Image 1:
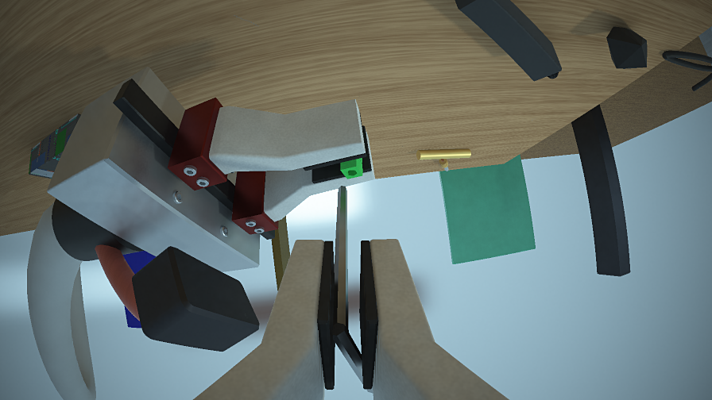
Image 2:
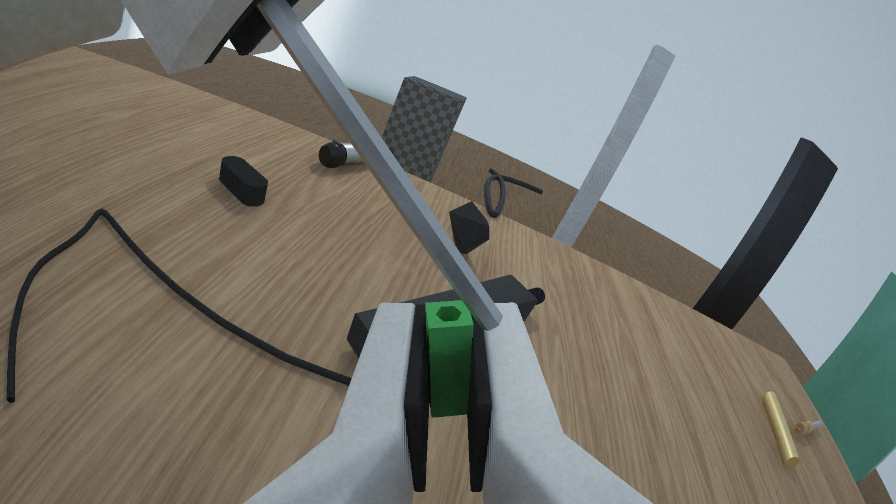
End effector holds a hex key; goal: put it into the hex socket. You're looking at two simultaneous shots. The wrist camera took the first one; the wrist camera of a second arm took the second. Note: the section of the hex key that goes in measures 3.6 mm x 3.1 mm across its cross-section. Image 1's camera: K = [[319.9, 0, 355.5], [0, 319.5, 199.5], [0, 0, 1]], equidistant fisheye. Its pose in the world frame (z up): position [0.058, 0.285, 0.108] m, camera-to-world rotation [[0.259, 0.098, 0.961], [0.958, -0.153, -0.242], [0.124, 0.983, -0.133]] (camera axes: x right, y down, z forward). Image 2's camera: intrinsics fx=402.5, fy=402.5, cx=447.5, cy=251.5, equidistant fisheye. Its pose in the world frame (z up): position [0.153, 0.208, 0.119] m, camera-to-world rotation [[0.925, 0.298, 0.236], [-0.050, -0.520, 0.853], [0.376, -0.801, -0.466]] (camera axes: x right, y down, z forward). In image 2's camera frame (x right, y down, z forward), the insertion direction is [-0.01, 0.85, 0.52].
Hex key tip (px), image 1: (342, 189)
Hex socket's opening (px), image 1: (351, 172)
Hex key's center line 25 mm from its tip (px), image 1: (341, 222)
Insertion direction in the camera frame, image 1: [-0.02, -0.88, 0.48]
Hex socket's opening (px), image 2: (448, 313)
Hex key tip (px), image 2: (493, 323)
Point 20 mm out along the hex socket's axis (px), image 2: (450, 195)
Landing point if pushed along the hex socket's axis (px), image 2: (491, 336)
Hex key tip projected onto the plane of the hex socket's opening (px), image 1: (342, 183)
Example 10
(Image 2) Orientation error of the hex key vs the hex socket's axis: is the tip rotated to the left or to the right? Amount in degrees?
34 degrees right
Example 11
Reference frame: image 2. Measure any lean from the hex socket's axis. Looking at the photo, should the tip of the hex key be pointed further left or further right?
It should be pointed further left.
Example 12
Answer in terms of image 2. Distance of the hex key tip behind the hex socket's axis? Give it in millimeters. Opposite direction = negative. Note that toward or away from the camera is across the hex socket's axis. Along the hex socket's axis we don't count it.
-4.8
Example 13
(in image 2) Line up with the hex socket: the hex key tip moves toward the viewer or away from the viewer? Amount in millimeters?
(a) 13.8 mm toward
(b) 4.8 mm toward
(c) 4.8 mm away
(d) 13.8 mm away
c
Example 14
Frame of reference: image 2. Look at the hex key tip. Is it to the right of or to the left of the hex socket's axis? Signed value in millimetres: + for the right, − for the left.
6.8
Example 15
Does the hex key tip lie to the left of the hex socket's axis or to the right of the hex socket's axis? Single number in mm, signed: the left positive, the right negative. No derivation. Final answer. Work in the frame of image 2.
-6.8
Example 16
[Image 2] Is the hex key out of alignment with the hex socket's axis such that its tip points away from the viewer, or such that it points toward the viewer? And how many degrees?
7 degrees toward
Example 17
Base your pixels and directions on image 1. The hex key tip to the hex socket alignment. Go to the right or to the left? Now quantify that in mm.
3.5 mm right
